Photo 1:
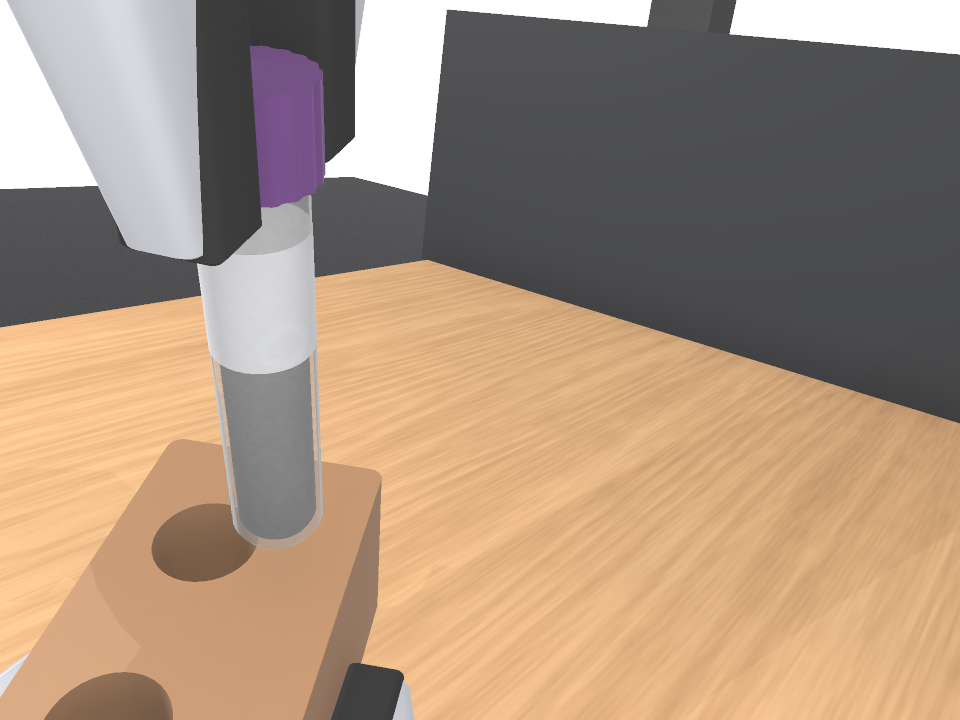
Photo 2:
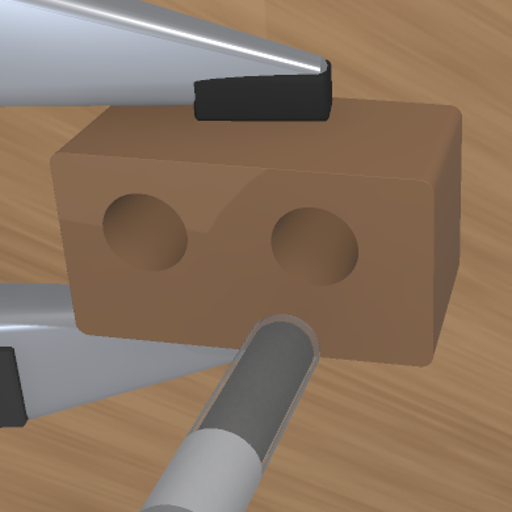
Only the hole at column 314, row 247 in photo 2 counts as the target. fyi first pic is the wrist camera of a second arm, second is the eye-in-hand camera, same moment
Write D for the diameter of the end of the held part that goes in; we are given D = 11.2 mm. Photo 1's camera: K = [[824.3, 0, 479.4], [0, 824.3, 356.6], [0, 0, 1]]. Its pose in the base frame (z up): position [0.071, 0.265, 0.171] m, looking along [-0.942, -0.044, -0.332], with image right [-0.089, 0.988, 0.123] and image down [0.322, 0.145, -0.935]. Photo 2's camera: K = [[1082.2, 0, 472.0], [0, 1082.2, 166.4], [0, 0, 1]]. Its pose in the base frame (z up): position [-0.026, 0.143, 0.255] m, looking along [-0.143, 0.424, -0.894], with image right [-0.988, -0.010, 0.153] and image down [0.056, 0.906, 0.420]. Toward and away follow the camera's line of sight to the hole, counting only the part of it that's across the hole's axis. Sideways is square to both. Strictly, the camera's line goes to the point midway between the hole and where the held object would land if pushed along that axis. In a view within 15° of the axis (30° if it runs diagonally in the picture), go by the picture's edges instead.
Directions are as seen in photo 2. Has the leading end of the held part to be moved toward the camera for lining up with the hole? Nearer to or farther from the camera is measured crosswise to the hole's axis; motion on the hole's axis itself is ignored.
yes
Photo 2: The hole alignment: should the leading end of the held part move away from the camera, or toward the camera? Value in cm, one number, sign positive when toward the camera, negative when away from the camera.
1.14
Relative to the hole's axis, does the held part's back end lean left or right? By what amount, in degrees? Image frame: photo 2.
left, 1.3°
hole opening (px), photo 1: [205, 540]
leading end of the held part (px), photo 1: [278, 517]
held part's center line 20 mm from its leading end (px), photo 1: [268, 398]
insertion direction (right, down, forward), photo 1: [-0.09, 0.81, 0.58]
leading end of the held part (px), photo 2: [287, 342]
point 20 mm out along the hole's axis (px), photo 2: [277, 316]
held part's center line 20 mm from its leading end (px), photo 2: [241, 424]
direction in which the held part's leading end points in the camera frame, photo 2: [0.16, -0.42, 0.90]
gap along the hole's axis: 0.96 cm
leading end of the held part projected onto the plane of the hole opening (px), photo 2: [304, 308]
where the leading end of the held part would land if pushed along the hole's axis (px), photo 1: [282, 567]
